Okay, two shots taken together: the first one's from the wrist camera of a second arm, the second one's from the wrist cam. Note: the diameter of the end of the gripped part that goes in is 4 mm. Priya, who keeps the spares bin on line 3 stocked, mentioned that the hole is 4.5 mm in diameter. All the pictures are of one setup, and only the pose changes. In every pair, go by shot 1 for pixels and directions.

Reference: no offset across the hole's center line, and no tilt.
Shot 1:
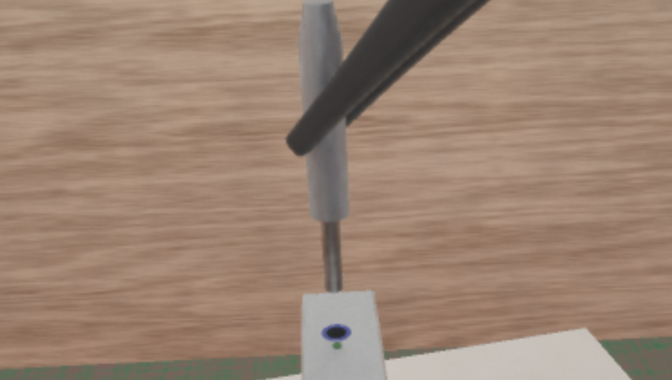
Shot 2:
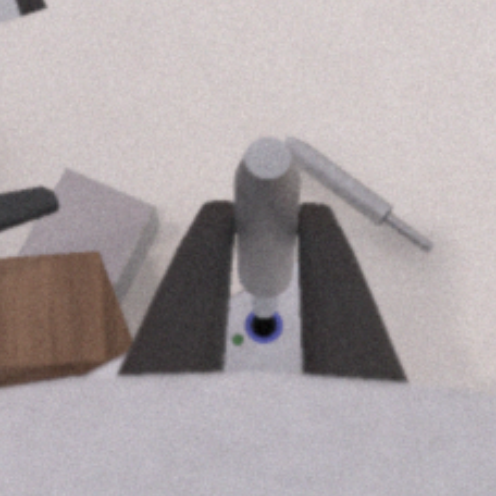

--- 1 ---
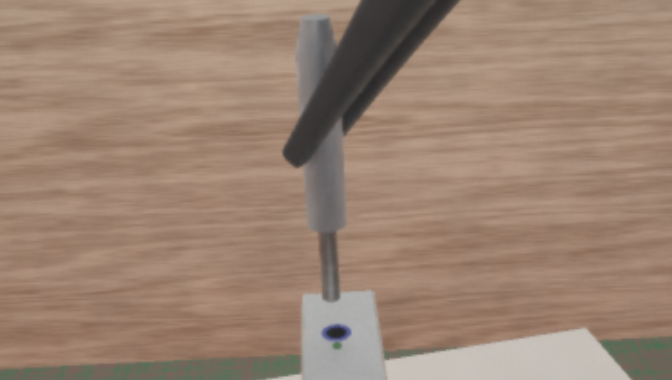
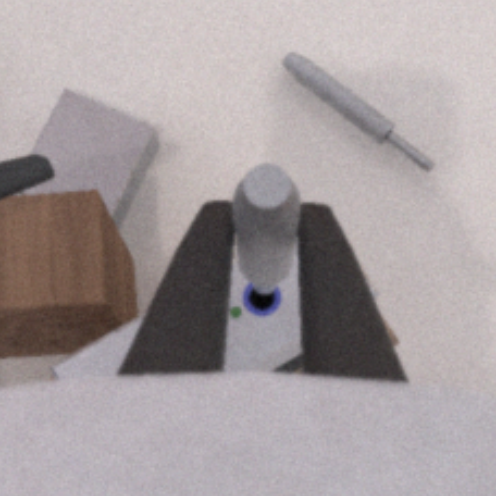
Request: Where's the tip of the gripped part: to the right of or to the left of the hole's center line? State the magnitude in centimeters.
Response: left, 0.07 cm
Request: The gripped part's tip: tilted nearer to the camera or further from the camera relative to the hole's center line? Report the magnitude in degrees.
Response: 0 deg
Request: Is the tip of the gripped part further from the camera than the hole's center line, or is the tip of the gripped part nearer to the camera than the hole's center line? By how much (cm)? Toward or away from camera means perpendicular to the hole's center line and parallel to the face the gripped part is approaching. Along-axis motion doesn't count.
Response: further, 0.09 cm
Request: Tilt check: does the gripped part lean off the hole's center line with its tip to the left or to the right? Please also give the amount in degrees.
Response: 0 deg
